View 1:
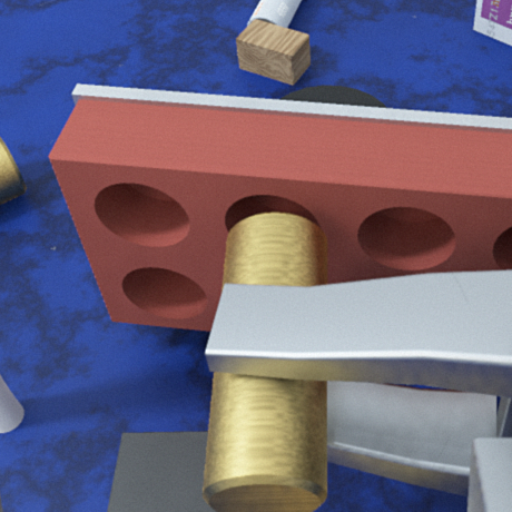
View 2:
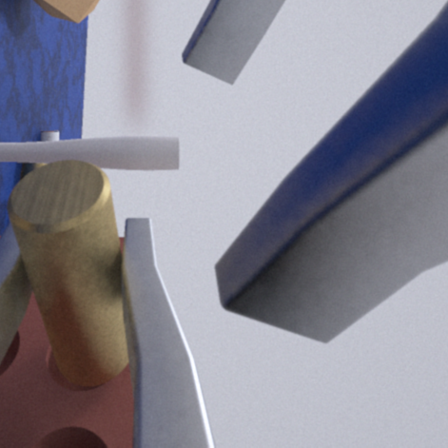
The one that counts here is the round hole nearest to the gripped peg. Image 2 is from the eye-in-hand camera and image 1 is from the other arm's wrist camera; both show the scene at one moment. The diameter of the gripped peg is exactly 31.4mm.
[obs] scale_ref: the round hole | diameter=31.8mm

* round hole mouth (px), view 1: [272, 227]
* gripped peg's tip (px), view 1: [277, 238]
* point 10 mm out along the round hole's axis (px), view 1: [266, 251]
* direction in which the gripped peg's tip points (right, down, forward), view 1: [-0.03, -0.77, 0.63]
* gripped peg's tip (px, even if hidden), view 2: [95, 344]
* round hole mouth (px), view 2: [86, 351]
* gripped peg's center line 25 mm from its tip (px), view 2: [86, 304]
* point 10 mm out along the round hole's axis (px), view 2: [84, 333]
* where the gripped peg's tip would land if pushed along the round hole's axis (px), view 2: [96, 359]
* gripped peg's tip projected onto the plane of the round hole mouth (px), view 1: [282, 219]
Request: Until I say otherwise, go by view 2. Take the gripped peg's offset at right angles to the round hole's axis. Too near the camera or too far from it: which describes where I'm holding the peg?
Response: Too near the camera.
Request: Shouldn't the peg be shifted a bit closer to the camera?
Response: No
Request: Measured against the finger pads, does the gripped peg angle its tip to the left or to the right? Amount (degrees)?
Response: 5 degrees right
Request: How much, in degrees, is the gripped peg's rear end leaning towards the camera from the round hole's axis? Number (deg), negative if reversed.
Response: 7
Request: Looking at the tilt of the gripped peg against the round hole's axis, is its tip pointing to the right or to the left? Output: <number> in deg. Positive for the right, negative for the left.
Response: 6
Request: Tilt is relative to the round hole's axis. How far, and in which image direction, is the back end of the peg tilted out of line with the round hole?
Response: 6° to the left
